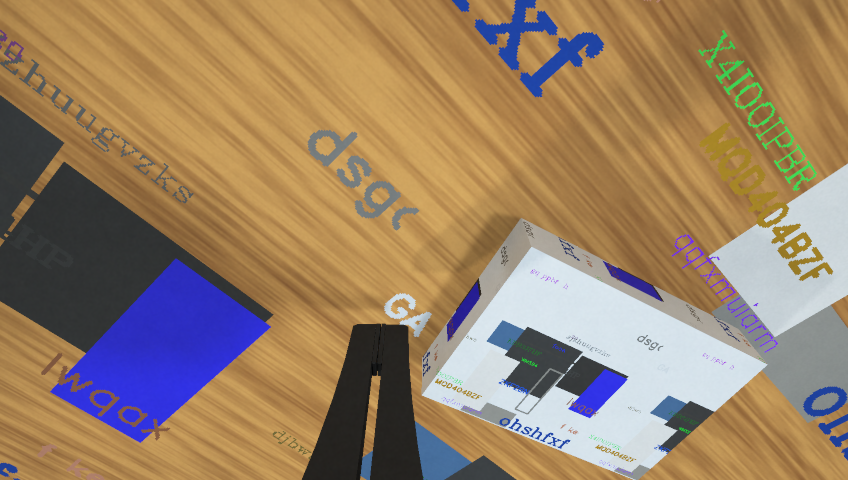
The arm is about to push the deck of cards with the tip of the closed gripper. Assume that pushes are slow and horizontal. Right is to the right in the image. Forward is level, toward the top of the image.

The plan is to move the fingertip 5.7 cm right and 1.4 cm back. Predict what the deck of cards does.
It slides along with almost no turn.

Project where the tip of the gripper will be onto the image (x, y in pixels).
(566, 365)

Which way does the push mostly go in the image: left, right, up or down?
right

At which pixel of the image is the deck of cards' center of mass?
(584, 361)

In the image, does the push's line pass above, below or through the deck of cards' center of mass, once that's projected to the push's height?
Through it

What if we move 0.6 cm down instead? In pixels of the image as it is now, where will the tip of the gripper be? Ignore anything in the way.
(382, 316)
